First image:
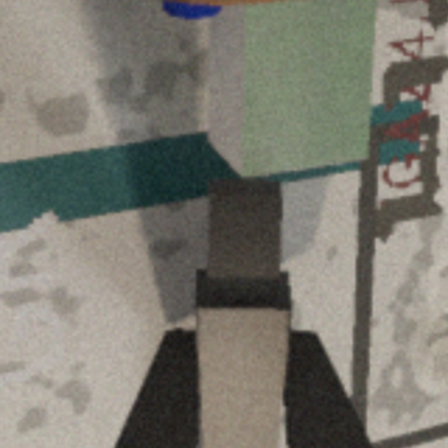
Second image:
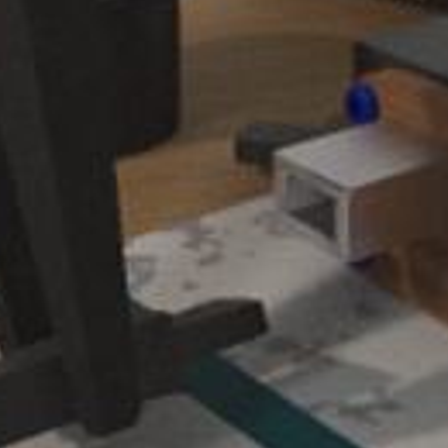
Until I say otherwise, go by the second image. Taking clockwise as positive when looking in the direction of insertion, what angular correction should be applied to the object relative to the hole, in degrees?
21°
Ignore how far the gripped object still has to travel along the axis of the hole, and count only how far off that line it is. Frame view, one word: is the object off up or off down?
down
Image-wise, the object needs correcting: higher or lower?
Higher
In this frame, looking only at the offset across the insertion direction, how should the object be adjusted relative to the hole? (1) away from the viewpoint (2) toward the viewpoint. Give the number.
2
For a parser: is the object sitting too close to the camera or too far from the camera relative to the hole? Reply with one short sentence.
It is too far from the camera.
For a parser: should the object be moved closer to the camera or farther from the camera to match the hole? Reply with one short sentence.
It should be moved closer to the camera.
